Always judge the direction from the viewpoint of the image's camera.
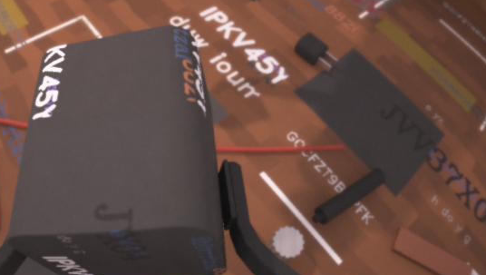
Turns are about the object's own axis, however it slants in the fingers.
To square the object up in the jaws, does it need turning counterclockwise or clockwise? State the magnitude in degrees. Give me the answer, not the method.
clockwise, 16°
